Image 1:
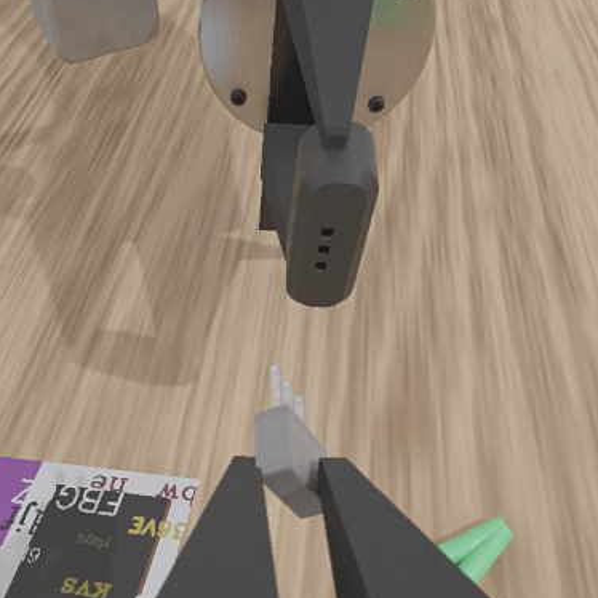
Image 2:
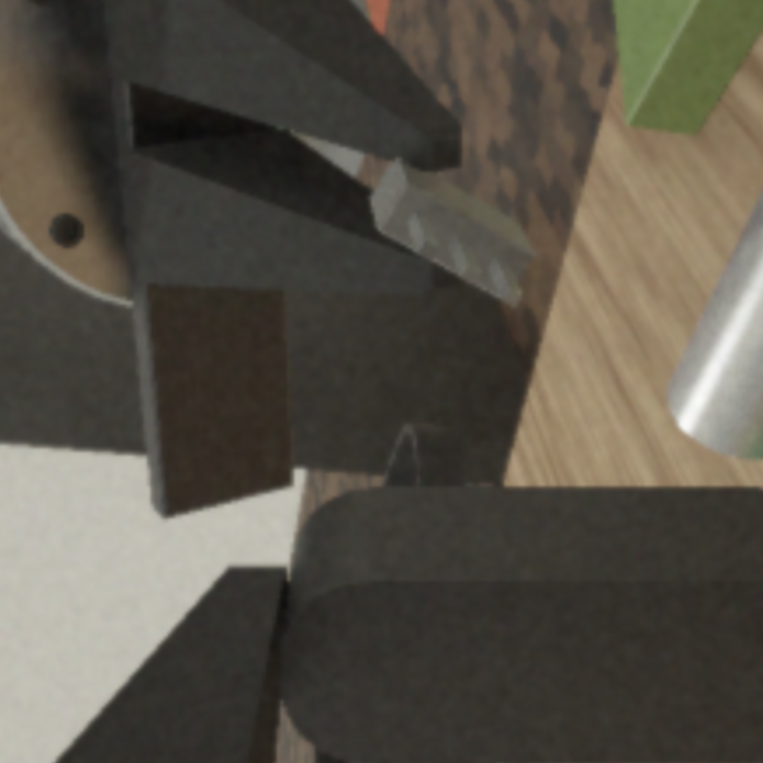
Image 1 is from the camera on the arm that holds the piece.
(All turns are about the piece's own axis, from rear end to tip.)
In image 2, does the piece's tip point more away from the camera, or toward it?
Toward
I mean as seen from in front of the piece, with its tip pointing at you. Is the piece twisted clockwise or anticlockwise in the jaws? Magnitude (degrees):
Clockwise, 31°
